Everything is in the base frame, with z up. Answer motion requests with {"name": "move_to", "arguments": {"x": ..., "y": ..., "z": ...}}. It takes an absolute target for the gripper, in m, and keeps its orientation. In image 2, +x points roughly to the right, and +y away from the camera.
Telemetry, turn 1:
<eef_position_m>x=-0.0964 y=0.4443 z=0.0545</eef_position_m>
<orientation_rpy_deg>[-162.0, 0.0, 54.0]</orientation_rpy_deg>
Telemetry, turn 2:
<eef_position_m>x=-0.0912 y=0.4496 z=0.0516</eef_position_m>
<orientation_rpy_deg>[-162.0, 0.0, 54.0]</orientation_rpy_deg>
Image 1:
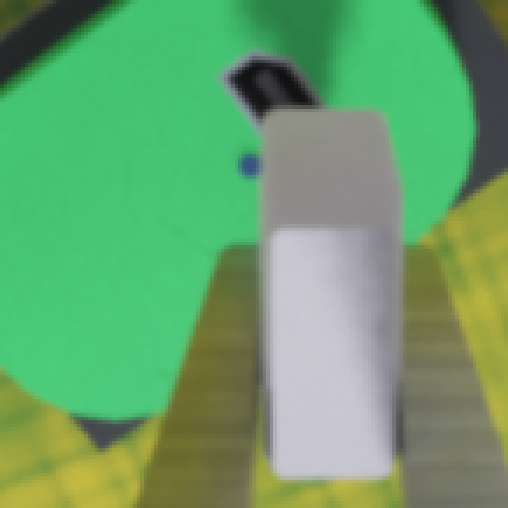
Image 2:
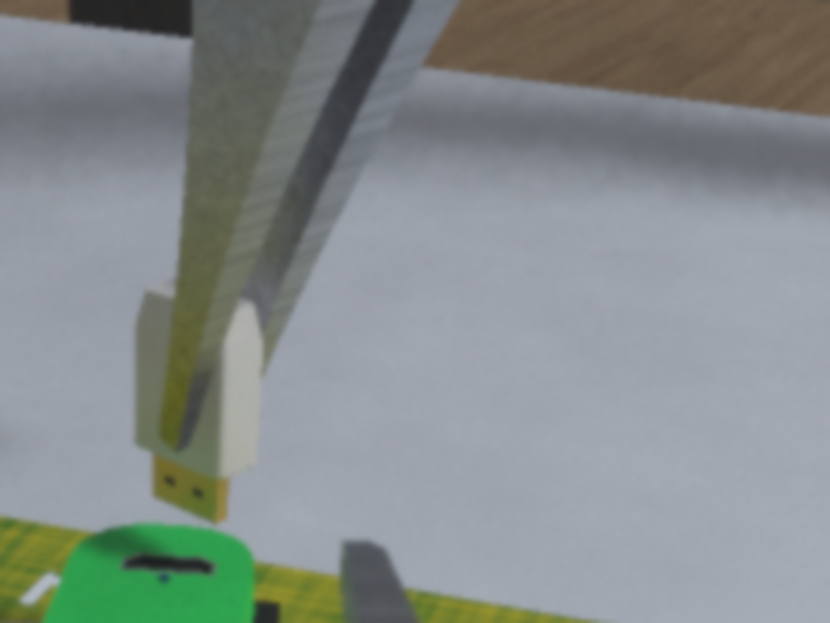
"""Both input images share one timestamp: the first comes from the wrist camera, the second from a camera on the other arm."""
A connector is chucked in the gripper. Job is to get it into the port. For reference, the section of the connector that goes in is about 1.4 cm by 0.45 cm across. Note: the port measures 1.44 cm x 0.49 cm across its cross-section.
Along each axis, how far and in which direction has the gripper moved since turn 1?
x=0.0052 y=0.0053 z=-0.0029

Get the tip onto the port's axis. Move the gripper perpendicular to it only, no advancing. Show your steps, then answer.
Now at x=-0.0912 y=0.4496 z=0.0516
Move by x=-0.0040 y=0.0006 z=0.0000
x: -0.0912 - 0.0040 = -0.0952
y: 0.4496 + 0.0006 = 0.4502
z: 0.0516 + 0.0000 = 0.0516
Final answer: {"name": "move_to", "arguments": {"x": -0.0952, "y": 0.4502, "z": 0.0516}}

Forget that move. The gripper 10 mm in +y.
{"name": "move_to", "arguments": {"x": -0.0912, "y": 0.4596, "z": 0.0516}}
